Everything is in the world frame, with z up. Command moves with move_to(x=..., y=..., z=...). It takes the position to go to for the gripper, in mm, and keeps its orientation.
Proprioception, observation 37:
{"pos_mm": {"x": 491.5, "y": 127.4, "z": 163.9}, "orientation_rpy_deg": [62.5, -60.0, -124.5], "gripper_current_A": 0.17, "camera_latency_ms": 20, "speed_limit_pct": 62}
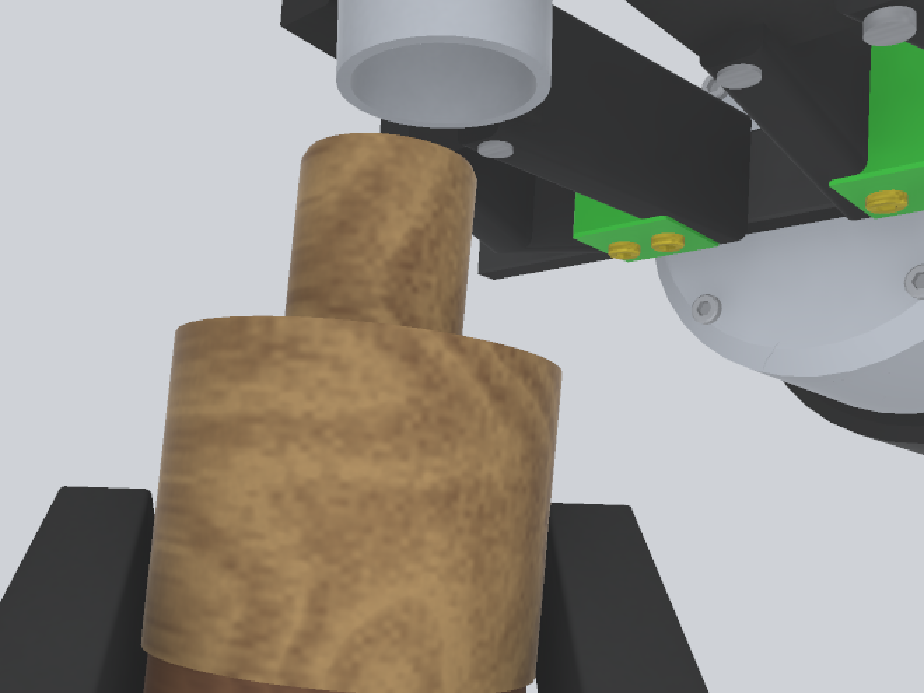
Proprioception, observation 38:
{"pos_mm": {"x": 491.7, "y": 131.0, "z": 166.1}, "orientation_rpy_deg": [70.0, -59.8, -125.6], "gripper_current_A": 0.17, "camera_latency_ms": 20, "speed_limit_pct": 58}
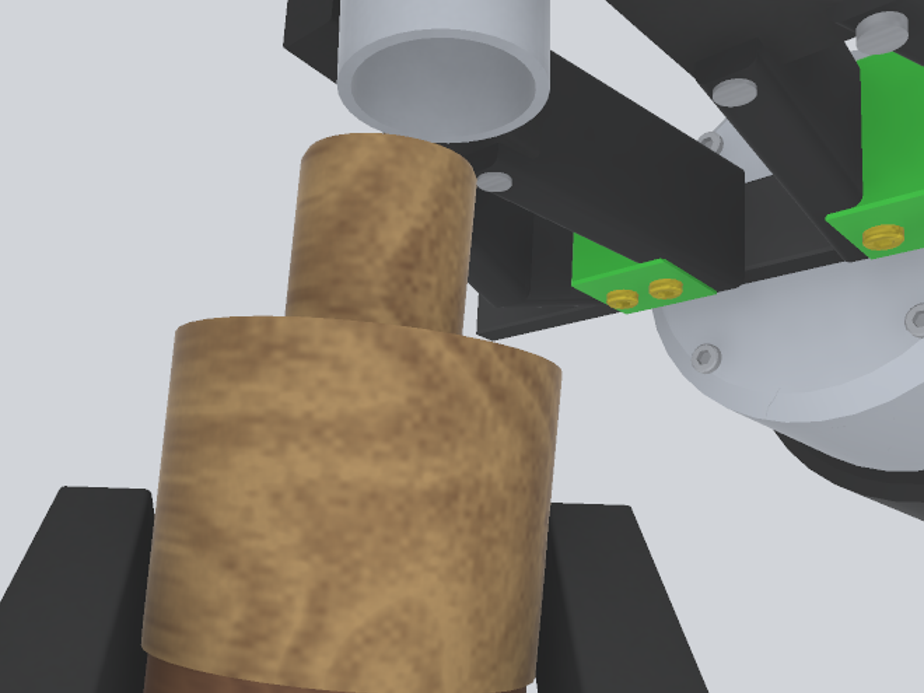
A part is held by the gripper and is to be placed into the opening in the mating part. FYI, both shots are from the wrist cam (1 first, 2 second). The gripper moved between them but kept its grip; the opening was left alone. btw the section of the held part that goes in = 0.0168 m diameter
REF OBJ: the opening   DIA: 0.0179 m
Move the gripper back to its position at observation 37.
move_to(x=491.5, y=127.4, z=163.9)
